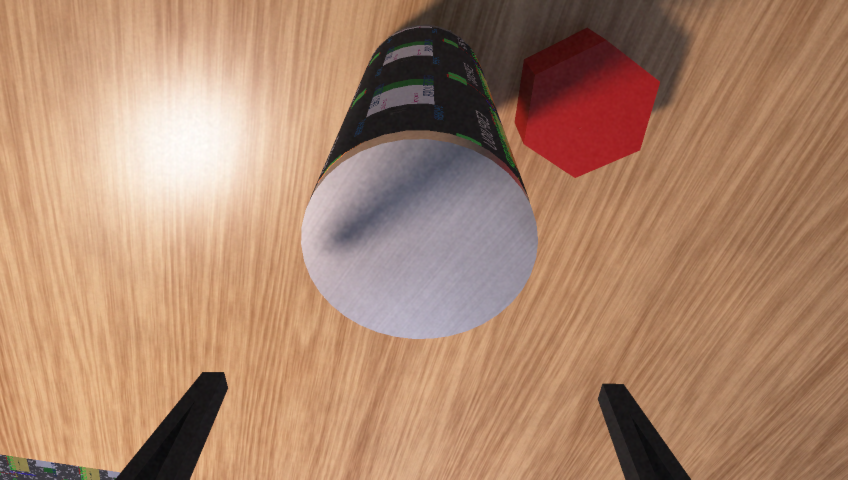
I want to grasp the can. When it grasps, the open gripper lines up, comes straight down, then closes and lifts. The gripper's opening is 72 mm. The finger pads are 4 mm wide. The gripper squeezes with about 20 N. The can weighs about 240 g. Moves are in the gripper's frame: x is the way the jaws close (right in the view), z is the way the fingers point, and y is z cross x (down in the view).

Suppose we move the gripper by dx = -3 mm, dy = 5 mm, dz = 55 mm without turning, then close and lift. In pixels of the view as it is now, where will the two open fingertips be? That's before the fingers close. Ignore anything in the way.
(283, 246) and (531, 254)

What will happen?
It slips out as the fingers close.

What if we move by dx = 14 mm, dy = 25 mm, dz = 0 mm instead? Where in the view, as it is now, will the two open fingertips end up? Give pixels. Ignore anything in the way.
(309, 462) and (638, 471)

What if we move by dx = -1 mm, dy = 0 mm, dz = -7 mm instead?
(210, 409) and (607, 421)

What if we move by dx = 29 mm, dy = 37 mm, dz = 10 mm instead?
(381, 457) and (670, 465)

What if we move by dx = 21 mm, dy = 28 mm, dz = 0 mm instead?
(344, 471) and (668, 479)

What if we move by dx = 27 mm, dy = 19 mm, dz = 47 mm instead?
(384, 304) and (630, 312)

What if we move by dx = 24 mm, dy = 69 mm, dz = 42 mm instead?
(377, 431) and (591, 437)

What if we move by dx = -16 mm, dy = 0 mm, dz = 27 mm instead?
(196, 290) and (499, 300)
